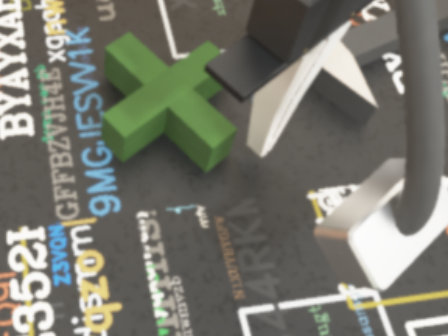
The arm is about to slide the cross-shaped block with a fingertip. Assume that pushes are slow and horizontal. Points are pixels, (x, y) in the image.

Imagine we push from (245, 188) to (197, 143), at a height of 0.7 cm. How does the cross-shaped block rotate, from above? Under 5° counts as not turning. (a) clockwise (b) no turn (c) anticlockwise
b
